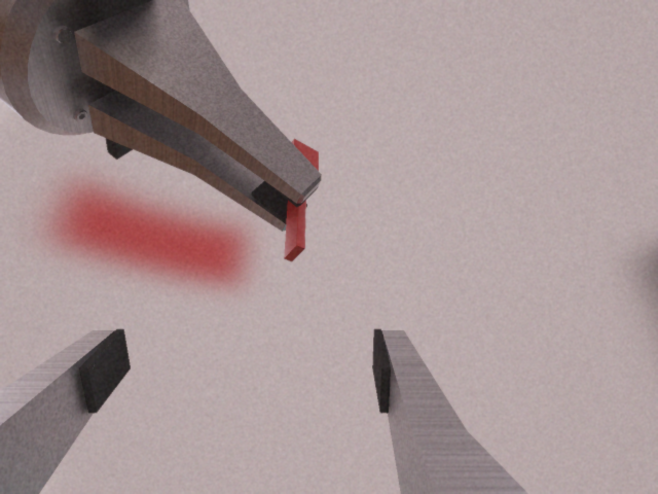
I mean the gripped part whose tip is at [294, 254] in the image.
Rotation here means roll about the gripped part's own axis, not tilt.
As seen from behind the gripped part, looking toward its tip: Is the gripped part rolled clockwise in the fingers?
no
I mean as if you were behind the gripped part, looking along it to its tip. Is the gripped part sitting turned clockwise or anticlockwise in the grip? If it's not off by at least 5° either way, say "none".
anticlockwise
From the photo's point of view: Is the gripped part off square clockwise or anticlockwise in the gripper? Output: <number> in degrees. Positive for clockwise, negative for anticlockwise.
15
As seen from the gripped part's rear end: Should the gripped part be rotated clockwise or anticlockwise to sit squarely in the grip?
clockwise
